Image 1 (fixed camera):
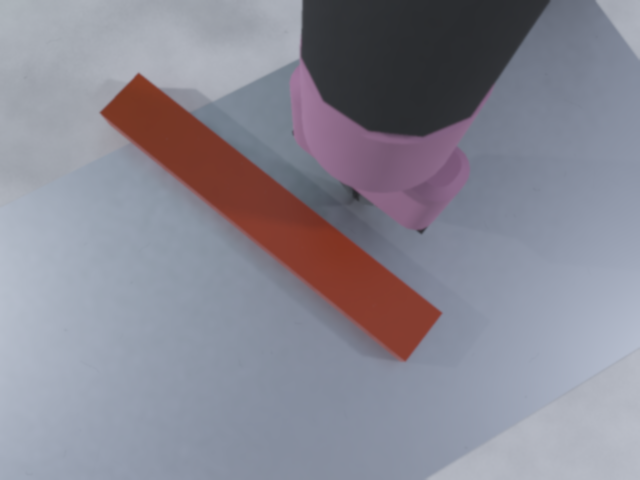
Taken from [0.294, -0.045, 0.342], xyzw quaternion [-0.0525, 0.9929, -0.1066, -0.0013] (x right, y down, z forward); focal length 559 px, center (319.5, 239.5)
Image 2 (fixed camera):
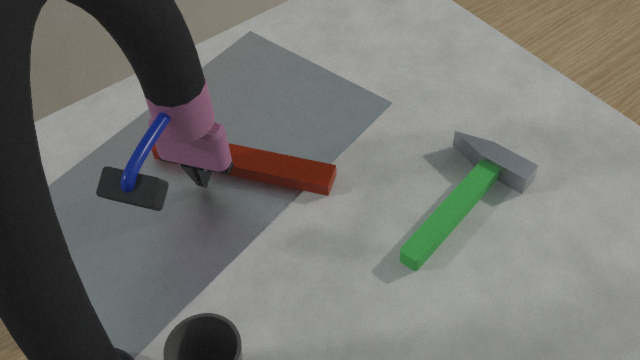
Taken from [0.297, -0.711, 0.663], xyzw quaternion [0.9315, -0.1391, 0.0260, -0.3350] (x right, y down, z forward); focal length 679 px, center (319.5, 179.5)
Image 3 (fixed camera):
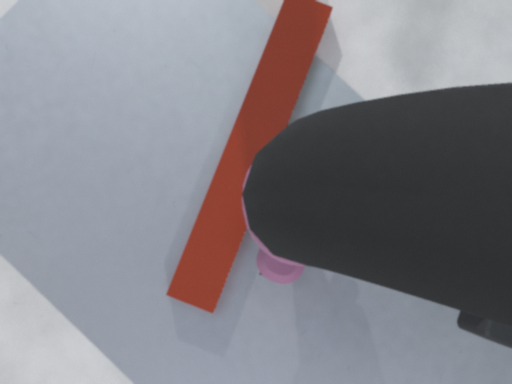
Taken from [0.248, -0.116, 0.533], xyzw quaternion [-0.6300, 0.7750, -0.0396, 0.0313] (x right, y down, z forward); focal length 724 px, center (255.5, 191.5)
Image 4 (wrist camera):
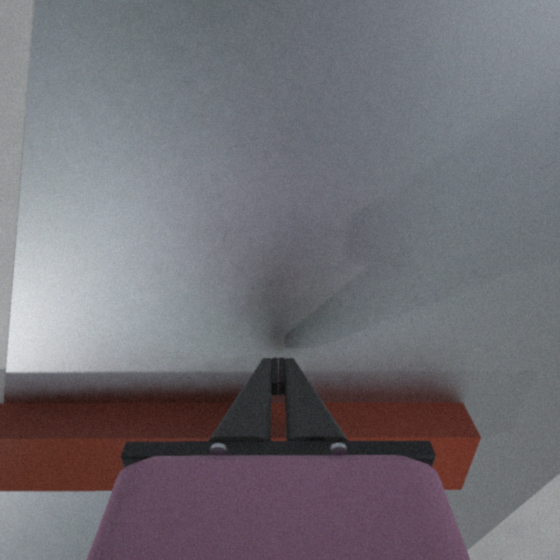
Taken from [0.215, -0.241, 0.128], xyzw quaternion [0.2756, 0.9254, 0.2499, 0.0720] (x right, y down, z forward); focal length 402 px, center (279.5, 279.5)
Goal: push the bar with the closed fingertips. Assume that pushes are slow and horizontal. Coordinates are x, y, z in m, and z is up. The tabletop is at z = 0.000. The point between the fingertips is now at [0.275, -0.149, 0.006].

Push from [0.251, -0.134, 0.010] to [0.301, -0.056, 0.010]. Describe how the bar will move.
It slides, and turns clockwise by about 30° (seen from above).
